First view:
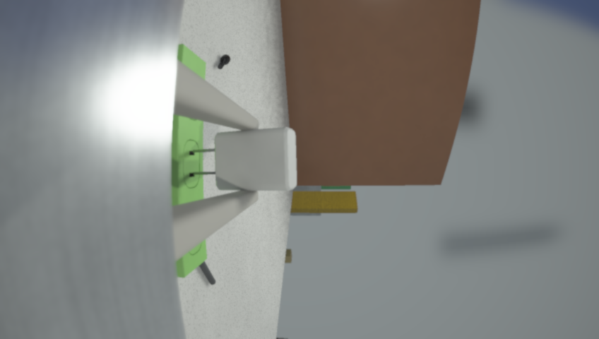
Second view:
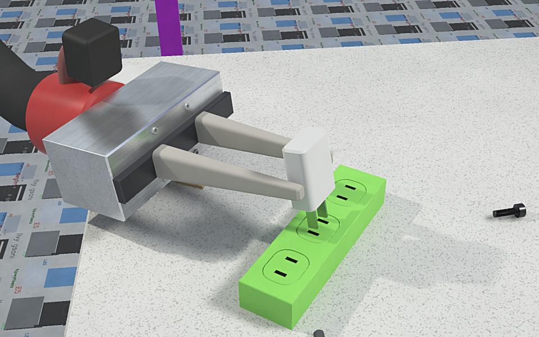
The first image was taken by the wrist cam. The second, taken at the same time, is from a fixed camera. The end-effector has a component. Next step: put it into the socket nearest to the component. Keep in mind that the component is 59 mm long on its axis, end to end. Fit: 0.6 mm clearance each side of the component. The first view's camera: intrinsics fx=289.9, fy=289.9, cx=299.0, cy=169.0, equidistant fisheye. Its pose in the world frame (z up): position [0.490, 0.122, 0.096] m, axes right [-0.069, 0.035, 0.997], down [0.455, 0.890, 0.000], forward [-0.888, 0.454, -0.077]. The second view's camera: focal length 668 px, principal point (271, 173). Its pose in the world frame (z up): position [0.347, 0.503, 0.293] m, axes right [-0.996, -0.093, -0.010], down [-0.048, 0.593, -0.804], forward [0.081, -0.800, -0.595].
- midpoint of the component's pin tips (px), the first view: (195, 162)
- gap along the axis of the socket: 0.3 cm

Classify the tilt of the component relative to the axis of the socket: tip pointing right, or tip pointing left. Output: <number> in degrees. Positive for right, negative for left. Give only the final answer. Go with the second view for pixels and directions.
10

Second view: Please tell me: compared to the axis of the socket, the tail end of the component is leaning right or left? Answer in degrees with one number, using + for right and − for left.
-10

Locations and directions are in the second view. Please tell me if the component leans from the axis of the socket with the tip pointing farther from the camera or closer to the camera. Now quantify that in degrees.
6° closer

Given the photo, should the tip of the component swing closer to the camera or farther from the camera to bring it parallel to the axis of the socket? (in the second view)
farther
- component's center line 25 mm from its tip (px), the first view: (232, 160)
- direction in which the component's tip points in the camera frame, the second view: [0.17, 0.86, 0.48]

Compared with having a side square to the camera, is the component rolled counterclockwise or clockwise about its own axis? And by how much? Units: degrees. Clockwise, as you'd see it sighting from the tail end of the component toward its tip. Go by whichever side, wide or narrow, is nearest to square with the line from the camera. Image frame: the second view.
33° clockwise

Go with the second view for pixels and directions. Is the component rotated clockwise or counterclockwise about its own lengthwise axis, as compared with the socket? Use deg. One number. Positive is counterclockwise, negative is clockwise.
0

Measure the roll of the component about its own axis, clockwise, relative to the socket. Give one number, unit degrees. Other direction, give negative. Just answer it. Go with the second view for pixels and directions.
0
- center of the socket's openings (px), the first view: (191, 163)
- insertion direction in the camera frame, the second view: [0.01, 0.80, 0.59]
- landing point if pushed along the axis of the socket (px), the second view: (318, 225)
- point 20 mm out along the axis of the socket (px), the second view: (319, 201)
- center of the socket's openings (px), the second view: (318, 227)
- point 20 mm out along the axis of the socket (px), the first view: (223, 163)
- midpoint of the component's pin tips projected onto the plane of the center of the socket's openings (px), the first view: (191, 162)
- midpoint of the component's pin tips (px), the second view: (318, 222)
